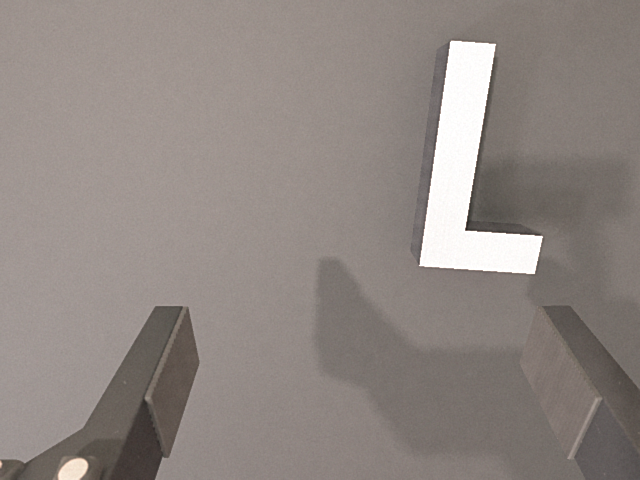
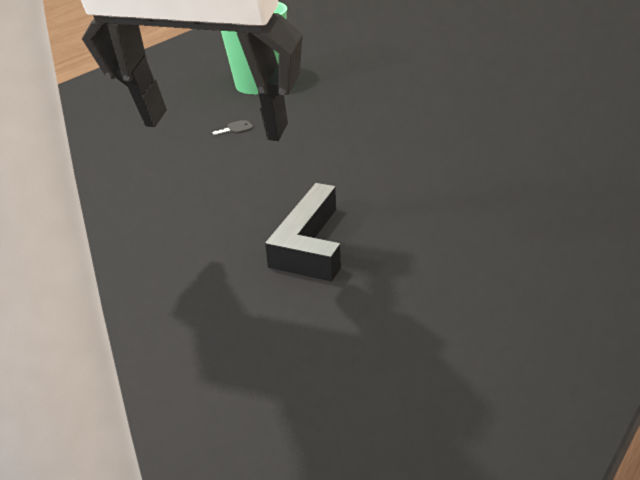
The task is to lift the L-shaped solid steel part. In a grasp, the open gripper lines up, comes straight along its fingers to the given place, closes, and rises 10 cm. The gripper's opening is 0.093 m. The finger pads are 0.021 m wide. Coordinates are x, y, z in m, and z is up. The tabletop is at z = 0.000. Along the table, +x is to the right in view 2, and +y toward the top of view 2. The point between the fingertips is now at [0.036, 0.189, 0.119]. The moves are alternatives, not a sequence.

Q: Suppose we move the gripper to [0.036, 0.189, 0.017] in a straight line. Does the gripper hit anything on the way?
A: Yes.

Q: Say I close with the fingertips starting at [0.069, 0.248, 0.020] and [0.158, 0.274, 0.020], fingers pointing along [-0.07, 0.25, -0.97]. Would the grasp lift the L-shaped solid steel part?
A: No.

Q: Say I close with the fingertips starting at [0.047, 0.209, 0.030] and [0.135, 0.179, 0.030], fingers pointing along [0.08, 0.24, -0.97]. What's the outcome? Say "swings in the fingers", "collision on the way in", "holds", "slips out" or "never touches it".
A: never touches it

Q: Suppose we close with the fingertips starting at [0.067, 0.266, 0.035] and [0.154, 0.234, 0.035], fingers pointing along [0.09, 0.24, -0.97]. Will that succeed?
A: No

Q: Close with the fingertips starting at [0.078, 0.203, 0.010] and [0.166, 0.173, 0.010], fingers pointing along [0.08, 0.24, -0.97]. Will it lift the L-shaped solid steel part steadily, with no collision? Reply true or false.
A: true

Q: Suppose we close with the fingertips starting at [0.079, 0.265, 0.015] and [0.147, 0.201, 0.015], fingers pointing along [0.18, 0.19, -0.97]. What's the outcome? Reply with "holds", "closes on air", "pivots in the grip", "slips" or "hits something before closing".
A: holds

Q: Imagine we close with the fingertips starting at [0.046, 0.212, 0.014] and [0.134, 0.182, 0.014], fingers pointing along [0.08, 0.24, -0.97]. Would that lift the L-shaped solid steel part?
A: Yes.

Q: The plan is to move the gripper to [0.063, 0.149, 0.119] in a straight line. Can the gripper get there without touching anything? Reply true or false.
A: true

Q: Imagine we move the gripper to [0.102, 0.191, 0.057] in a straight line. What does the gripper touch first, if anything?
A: Nothing

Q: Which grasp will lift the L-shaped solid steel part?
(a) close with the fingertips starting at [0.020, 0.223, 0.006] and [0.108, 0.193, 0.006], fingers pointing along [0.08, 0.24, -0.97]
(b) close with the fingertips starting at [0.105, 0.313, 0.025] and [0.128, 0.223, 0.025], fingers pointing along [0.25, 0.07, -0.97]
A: (a)

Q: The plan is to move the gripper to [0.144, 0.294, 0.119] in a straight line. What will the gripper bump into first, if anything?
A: Nothing

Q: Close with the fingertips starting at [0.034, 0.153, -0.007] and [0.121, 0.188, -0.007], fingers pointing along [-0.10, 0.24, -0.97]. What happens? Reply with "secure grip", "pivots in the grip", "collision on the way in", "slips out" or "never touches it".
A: collision on the way in
